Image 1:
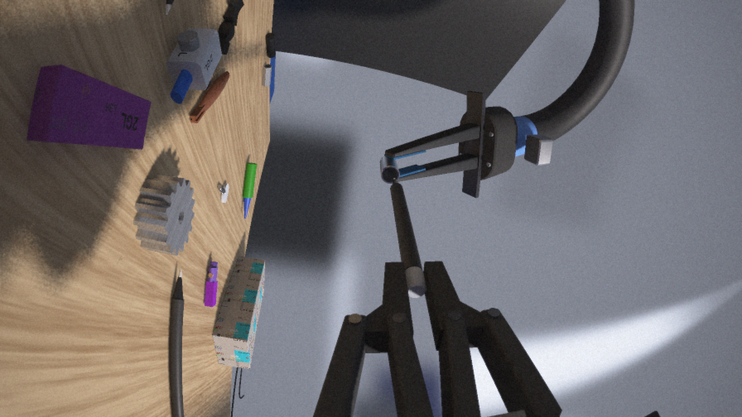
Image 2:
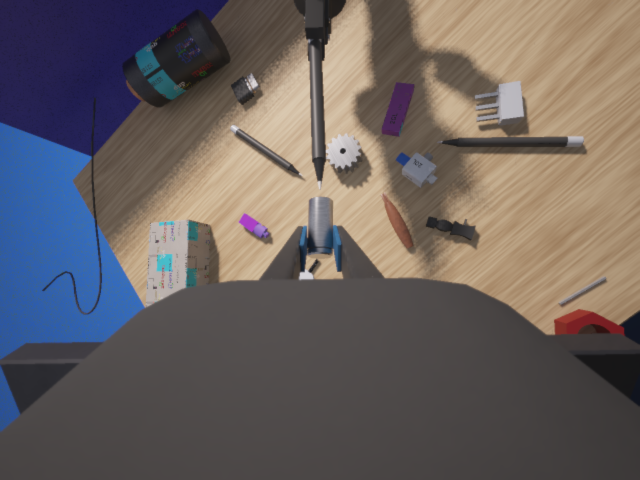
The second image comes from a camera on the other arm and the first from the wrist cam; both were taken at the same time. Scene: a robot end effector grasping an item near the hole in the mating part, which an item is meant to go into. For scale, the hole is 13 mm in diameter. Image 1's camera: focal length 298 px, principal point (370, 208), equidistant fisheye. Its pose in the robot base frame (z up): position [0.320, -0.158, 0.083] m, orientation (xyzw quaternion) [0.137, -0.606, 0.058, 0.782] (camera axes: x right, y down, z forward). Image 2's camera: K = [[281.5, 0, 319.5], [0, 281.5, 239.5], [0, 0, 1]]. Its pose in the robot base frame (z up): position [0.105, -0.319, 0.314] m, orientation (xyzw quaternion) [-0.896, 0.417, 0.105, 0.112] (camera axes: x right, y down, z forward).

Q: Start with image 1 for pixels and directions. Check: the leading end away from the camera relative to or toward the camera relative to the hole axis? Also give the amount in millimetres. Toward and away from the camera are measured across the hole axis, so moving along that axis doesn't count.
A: 1 mm away
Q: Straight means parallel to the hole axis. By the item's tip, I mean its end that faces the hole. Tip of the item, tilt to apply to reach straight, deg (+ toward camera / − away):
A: -3°
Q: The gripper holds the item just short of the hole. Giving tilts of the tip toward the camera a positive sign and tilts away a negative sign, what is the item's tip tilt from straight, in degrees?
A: +3°
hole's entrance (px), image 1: (390, 175)
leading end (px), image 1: (394, 178)
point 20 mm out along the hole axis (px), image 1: (391, 183)
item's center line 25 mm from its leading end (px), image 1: (397, 191)
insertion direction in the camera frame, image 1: [0.00, -0.43, 0.90]
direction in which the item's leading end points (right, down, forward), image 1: [-0.01, -0.47, 0.88]
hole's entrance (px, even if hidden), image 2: (320, 201)
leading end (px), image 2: (320, 189)
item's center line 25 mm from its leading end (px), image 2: (318, 153)
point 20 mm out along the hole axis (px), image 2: (321, 172)
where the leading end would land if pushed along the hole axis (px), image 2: (319, 199)
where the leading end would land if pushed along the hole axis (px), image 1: (393, 175)
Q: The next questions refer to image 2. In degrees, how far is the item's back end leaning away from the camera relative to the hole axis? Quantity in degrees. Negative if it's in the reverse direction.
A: -1
